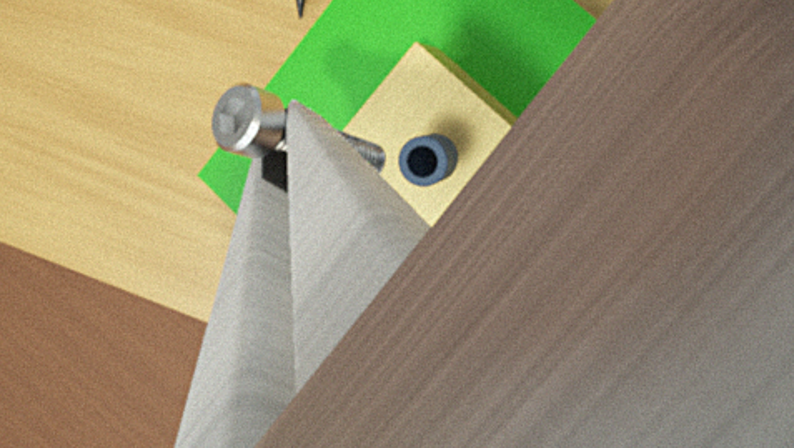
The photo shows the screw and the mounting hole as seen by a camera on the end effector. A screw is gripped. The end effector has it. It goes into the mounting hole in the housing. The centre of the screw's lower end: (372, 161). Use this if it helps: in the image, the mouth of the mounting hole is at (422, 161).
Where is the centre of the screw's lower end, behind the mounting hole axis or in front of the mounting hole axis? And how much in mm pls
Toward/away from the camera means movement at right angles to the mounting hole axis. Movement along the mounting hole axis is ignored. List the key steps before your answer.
Leading end at (372, 161), mounting hole at (422, 161)
Gap along the axis ≈ 31.7 mm
Pushed straight in, it lands at (411, 151)
Its miss has a component of 7.4 px away from the viewer
Scale that way ≈ 3.84 px/mm
Offset = 7.4 / 3.84 = 1.9 mm
Final answer: 1.9 mm behind
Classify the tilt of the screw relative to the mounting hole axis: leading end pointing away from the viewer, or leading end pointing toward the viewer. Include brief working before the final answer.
Leading end at (372, 161)
30 mm back along its center line: (270, 128)
If it were straight, that would be at (318, 174)
The difference has a component of 41.0 px away from the viewer
At about 5.18 px/mm, that's 41.0 / 5.18 = 7.9 mm
Its rear end leans asin(7.9 / 30) = 15° that way, so its leading end points toward the viewer
Final answer: Toward
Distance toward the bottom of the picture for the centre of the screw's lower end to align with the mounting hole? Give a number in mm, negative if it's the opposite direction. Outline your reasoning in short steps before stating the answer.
Leading end at (372, 161), mounting hole at (422, 161)
Gap along the axis ≈ 31.7 mm
Pushed straight in, it lands at (411, 151)
Its miss has a component of 12.2 px toward the top of the picture
Scale that way ≈ 3.98 px/mm
Offset = 12.2 / 3.98 = 3.1 mm
Final answer: 3.1
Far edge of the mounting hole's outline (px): (407, 165)
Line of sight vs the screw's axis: 40°
